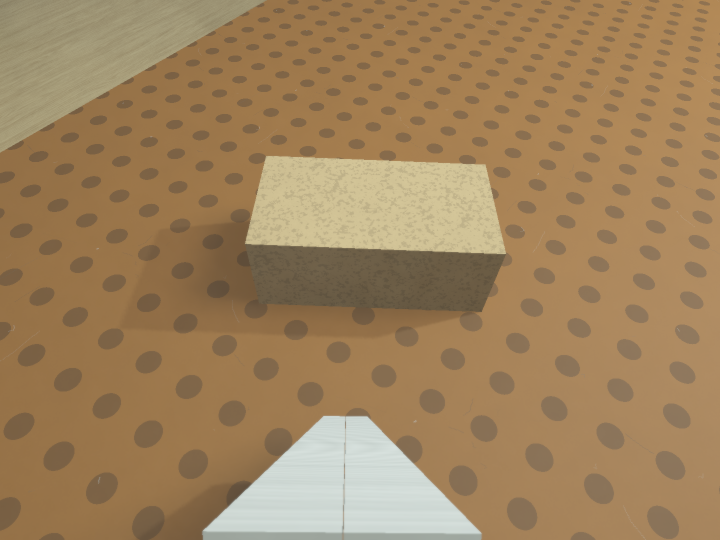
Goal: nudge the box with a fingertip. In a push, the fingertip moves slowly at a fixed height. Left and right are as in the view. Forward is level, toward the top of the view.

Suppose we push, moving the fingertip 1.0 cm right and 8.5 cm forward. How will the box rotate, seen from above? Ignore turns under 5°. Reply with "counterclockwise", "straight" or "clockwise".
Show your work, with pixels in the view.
The push goes from (345, 433) to (370, 241).
In the view, it goes mostly up.
The center of mass is at (373, 233). Projected to the push's height, it's at (373, 228).
The push's line passes through the center of mass.
Pushing up, through the center of mass, slides it with almost no turn.
Answer: straight

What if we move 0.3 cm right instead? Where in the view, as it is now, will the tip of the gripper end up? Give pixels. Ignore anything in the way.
(355, 433)

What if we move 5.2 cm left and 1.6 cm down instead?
(195, 447)

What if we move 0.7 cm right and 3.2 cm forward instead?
(366, 347)

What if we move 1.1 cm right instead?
(379, 434)

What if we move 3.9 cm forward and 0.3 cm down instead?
(347, 335)

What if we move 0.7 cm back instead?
(344, 457)
